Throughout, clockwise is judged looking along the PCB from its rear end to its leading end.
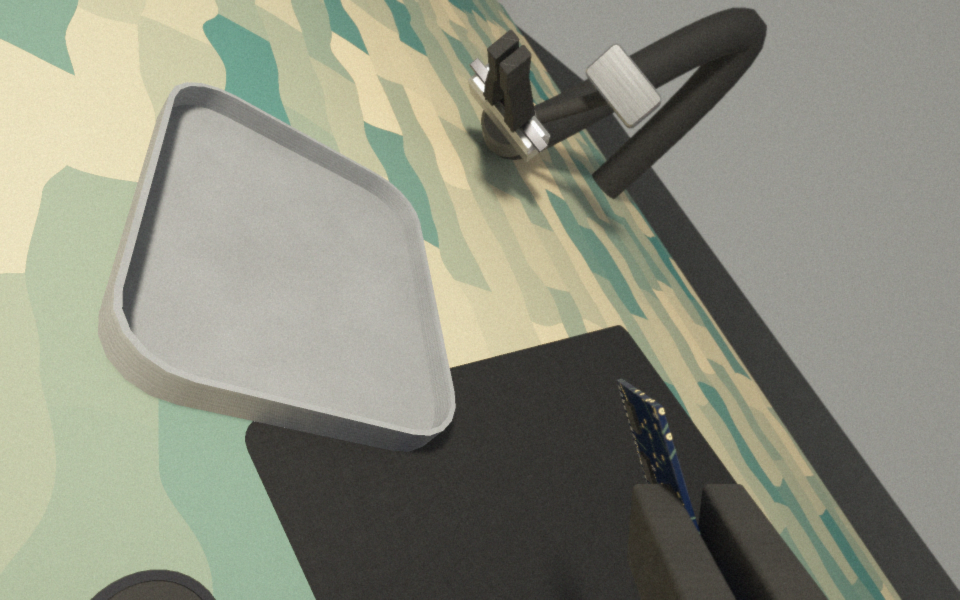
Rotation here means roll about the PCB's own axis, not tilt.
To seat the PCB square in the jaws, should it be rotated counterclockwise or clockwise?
Clockwise
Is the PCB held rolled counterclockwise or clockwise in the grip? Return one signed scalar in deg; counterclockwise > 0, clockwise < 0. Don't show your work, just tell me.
16
